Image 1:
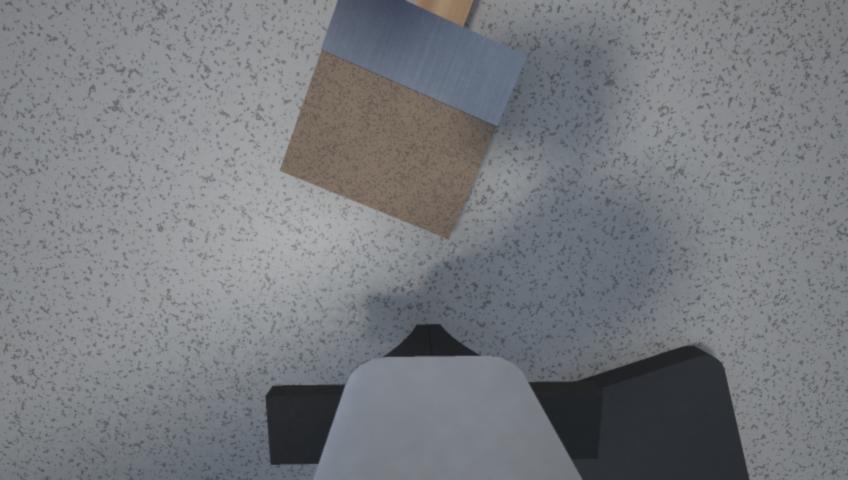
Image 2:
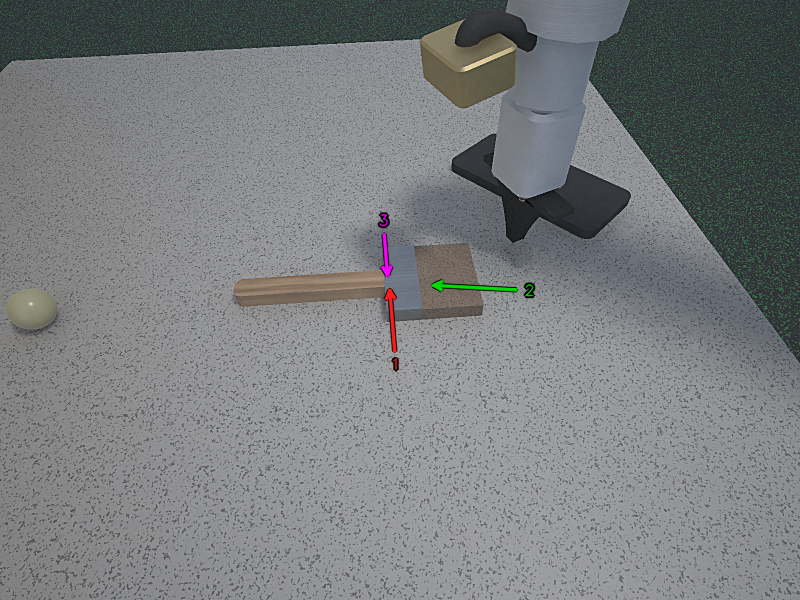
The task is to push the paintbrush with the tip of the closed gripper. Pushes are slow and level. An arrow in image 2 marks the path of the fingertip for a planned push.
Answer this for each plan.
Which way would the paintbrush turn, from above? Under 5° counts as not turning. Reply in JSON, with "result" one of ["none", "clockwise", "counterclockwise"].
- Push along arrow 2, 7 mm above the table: {"result": "none"}
